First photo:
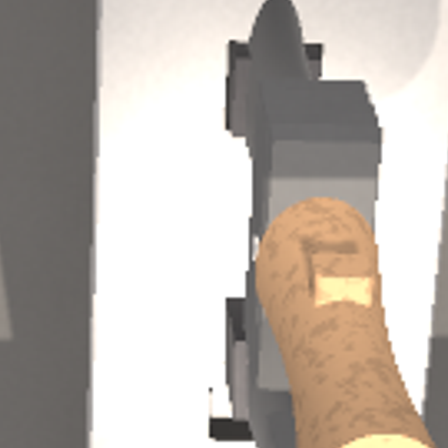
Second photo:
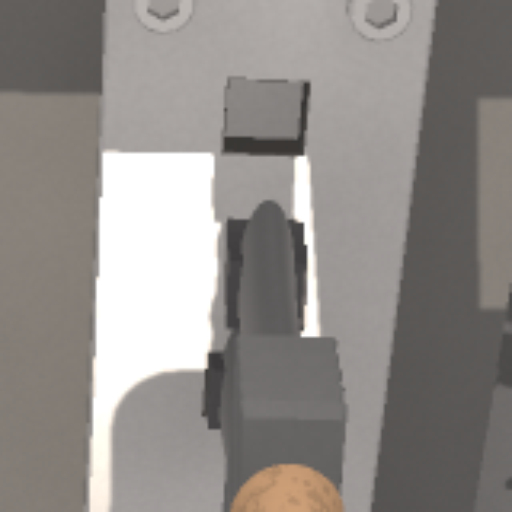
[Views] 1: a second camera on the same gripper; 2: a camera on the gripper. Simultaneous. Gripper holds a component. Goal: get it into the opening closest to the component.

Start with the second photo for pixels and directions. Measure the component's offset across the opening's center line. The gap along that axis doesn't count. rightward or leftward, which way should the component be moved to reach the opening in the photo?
rightward
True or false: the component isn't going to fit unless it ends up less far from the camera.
True
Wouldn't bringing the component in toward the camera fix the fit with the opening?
Yes
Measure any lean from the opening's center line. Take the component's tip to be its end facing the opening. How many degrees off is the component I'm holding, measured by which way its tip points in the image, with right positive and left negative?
2°
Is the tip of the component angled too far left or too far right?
Too far right
